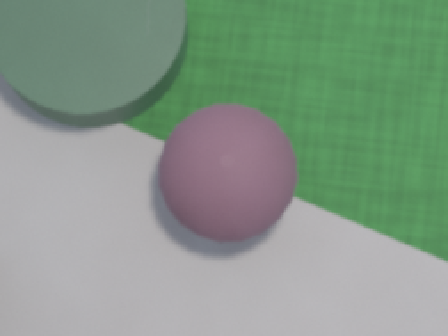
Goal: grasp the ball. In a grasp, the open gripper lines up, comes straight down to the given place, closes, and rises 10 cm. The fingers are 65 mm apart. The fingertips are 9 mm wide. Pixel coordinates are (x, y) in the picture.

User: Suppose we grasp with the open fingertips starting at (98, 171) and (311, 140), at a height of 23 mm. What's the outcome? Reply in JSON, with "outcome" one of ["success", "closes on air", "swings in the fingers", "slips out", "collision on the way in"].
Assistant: {"outcome": "success"}
